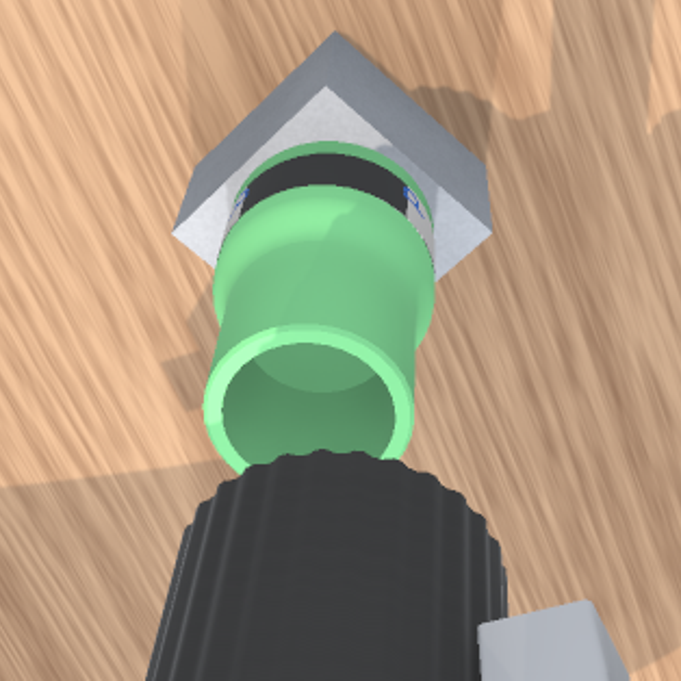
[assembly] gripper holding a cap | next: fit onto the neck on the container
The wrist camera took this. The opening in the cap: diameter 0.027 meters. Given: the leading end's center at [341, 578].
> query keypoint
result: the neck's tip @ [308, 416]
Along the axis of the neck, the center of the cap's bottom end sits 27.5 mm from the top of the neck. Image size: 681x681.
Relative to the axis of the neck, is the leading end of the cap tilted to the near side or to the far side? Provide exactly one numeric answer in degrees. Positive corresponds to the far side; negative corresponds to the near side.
-2.5
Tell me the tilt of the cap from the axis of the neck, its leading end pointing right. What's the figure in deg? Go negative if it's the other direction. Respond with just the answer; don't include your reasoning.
1.4
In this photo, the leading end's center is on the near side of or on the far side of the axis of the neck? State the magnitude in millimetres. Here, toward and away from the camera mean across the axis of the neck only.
near side, 2.6 mm
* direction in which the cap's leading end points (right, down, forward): [0.05, -0.41, 0.91]
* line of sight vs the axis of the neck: 38.0 deg
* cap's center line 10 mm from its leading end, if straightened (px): [335, 661]
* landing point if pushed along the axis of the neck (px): [354, 402]
